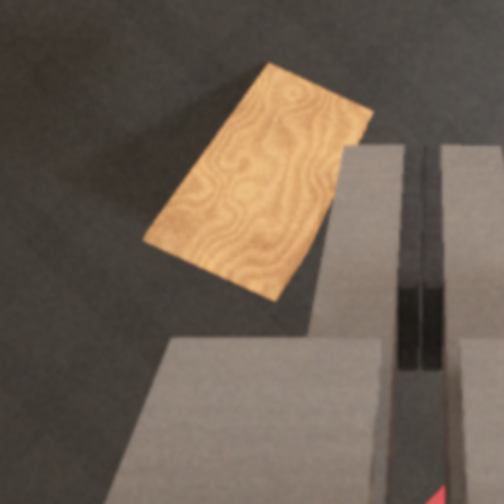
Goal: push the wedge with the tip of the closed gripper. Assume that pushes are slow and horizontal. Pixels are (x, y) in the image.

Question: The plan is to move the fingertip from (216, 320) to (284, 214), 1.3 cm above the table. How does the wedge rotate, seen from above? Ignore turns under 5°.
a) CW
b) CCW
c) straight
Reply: b
